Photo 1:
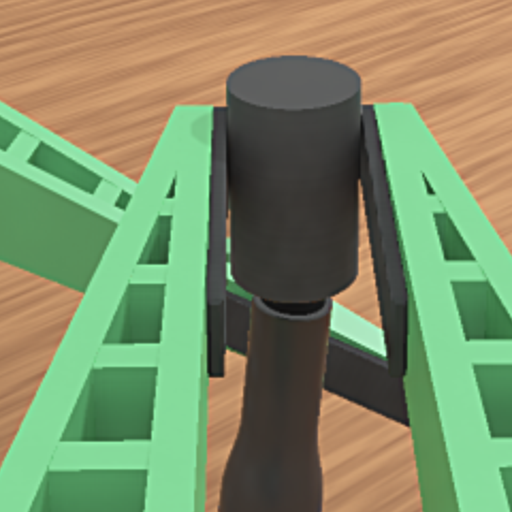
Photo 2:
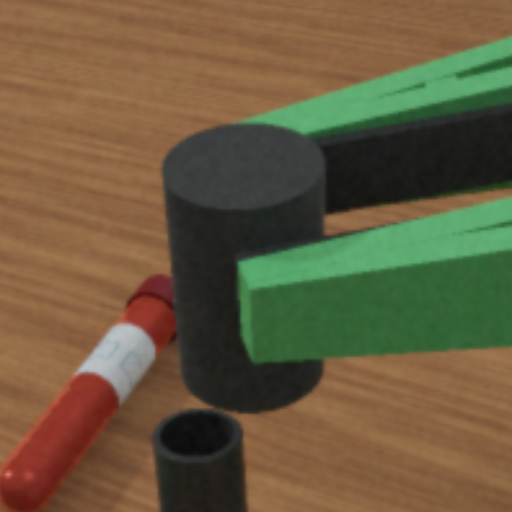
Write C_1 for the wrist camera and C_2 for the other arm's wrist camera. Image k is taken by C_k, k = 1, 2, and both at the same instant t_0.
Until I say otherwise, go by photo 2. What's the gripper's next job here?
Tilt the grasped cap's top 5.5° to the far side, pivoting on its lower end. Shift the grasped cap 6.4 mm left. Then guide it straight on.
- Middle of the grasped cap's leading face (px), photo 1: (294, 270)
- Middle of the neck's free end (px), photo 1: (292, 297)
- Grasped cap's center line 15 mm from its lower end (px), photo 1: (293, 157)
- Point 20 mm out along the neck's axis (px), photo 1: (308, 153)
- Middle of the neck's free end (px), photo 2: (197, 433)
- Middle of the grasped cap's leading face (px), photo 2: (252, 368)
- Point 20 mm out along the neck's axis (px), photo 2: (182, 272)
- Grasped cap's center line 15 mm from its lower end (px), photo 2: (246, 249)
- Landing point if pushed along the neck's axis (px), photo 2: (255, 426)
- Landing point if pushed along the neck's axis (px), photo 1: (288, 325)
